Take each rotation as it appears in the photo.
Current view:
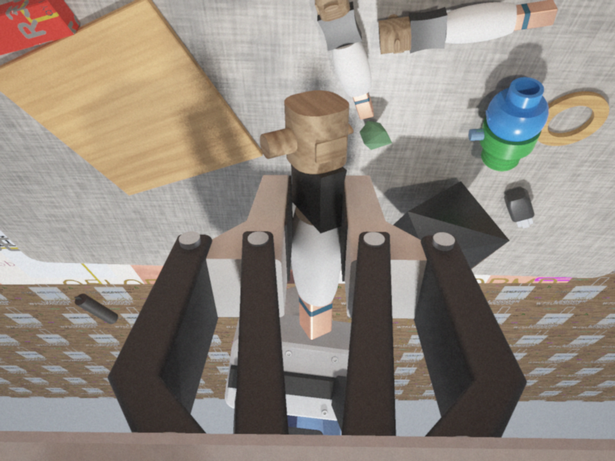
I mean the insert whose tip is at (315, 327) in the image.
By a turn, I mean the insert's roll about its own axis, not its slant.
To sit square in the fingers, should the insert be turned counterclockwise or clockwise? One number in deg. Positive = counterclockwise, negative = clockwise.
-29
